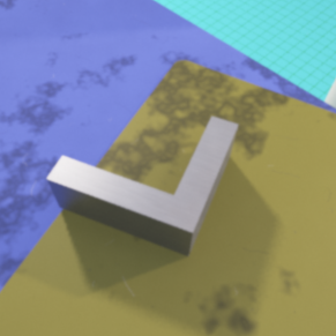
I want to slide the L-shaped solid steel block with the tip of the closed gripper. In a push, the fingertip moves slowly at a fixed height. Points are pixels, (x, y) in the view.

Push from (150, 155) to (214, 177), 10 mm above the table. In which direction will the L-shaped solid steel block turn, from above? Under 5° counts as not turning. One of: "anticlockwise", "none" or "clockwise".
clockwise
